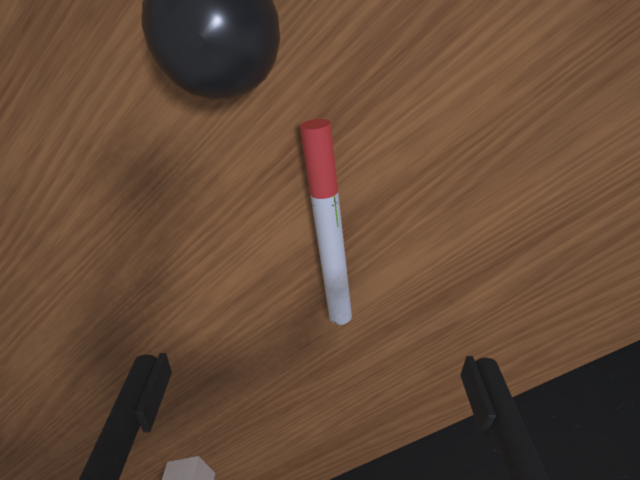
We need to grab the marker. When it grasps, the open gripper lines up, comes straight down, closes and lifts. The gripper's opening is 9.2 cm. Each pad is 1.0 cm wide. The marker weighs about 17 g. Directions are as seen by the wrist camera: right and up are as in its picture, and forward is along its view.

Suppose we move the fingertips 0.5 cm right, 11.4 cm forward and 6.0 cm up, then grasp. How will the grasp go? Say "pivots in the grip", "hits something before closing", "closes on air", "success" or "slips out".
success
